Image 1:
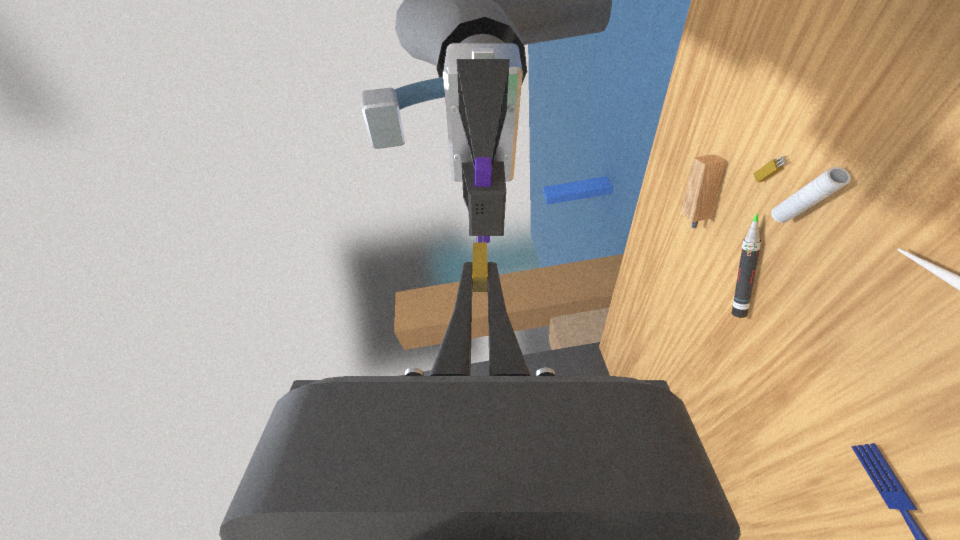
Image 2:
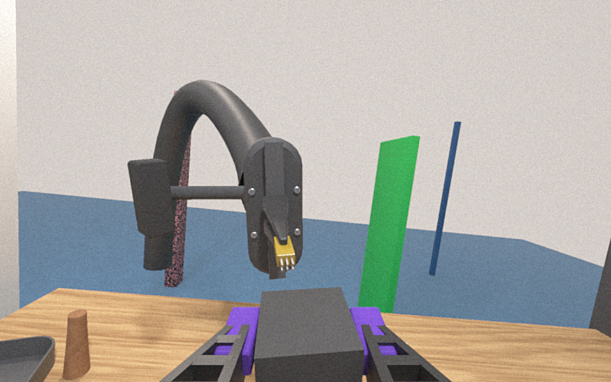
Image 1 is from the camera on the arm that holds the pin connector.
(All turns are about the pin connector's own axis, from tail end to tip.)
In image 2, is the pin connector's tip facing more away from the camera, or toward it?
toward
